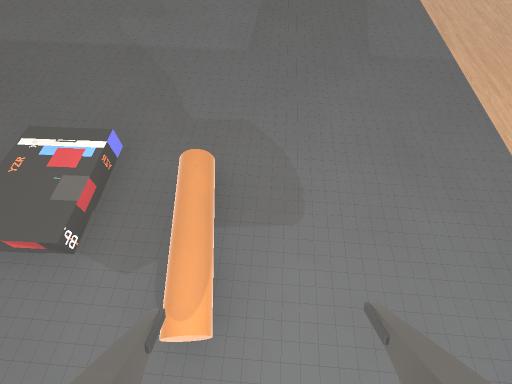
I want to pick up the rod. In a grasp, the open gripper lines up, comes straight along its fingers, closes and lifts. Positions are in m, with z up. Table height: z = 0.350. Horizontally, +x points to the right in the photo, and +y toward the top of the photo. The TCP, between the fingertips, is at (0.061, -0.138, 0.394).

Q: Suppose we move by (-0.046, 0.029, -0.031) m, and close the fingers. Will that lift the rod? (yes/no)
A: yes

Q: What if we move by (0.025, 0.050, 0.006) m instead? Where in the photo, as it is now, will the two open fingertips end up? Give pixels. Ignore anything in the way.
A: (232, 197) and (395, 193)

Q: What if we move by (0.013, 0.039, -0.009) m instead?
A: (210, 231) and (366, 227)

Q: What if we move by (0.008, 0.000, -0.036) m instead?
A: (202, 325) and (356, 320)

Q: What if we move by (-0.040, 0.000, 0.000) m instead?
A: (64, 312) and (263, 305)
